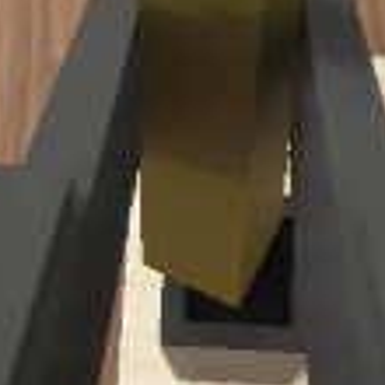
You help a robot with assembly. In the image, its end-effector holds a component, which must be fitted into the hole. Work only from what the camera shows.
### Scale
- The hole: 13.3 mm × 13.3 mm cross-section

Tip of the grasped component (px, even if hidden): x=211, y=245
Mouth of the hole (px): x=239, y=268
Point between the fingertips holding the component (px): x=219, y=65
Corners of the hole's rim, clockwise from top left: x=189, y=211, x=294, y=216, x=291, y=327, x=183, y=321
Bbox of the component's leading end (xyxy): [148, 189, 273, 304]
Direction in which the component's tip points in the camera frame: [0.00, 0.71, 0.71]
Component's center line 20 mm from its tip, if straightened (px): x=210, y=217
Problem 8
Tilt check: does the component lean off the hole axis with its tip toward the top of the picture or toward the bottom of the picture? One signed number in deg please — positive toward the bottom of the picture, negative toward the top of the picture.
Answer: +20.9
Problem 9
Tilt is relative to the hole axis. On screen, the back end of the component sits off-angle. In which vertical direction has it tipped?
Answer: Up
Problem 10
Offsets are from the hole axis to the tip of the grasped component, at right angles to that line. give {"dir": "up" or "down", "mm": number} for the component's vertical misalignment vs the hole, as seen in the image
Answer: {"dir": "up", "mm": 2}
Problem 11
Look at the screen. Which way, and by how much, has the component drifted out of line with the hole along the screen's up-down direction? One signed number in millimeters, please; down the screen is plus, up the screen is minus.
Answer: -2 mm
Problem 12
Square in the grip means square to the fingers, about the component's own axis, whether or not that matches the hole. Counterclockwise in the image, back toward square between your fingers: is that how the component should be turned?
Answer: Yes
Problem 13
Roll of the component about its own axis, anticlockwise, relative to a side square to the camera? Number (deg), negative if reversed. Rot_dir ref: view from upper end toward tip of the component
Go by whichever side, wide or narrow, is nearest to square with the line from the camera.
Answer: -22.3
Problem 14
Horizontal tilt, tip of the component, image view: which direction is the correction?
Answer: Right
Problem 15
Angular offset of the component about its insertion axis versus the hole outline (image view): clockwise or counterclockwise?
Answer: clockwise
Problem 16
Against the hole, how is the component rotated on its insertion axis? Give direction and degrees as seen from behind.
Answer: Clockwise 22.4°
